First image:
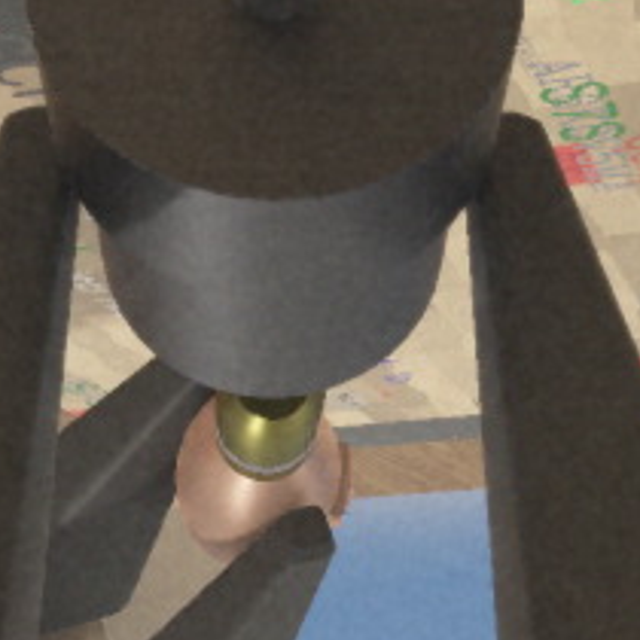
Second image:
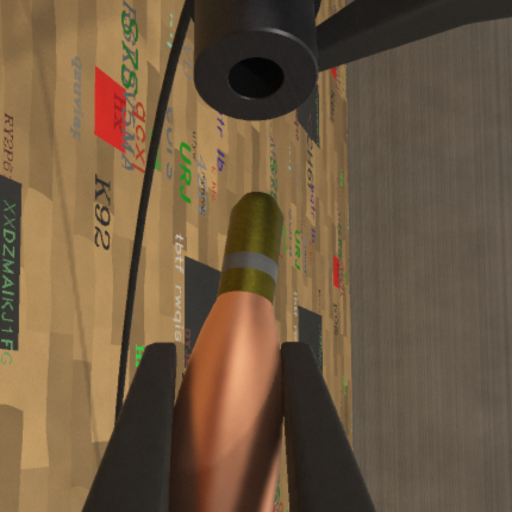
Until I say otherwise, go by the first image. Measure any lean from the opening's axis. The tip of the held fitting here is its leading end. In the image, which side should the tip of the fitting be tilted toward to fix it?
Left

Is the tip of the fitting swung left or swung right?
It's swung right.

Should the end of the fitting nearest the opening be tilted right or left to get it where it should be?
left

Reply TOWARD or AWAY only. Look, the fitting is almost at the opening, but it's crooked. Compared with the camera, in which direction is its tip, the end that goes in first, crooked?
TOWARD

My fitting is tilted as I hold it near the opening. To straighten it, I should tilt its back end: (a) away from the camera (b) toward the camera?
b
